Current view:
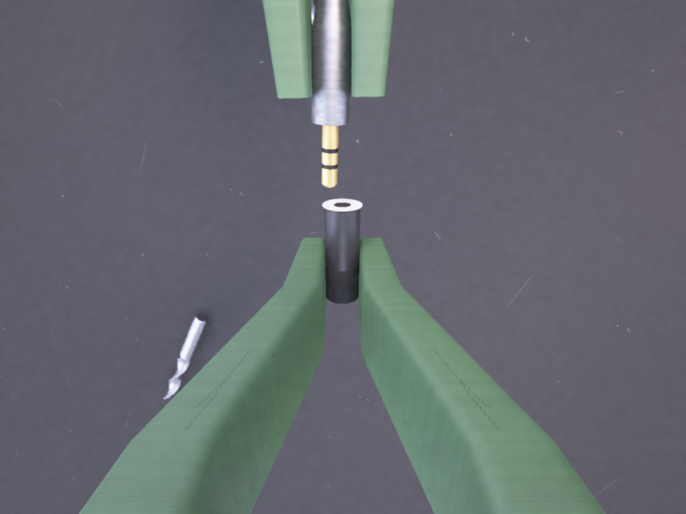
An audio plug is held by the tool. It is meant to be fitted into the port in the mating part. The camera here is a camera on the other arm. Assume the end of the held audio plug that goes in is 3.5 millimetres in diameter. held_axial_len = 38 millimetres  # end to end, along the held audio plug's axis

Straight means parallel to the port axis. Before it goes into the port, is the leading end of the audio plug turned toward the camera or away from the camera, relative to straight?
away
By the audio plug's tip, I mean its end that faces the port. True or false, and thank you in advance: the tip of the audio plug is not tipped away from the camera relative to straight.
False
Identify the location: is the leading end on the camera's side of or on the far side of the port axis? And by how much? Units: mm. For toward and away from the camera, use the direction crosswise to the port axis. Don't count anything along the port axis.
Far side, 1 mm
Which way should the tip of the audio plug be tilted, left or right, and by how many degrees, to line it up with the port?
Right, 1.8 degrees
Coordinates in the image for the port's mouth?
[342, 204]
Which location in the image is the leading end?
[329, 185]
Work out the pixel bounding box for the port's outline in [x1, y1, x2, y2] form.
[333, 202, 351, 207]
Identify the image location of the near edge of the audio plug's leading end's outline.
[329, 187]
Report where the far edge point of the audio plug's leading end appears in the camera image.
[329, 183]
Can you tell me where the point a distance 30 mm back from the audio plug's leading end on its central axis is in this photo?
[332, 35]
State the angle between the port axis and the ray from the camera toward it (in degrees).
72.4°
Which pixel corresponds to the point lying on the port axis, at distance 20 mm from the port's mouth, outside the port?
[342, 113]
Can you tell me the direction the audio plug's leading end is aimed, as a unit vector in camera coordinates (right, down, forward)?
[-0.03, 0.88, 0.48]
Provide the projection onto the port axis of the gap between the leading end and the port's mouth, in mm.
4 mm
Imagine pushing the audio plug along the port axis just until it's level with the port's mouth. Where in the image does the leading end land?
[329, 204]
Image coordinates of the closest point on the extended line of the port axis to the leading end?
[342, 186]
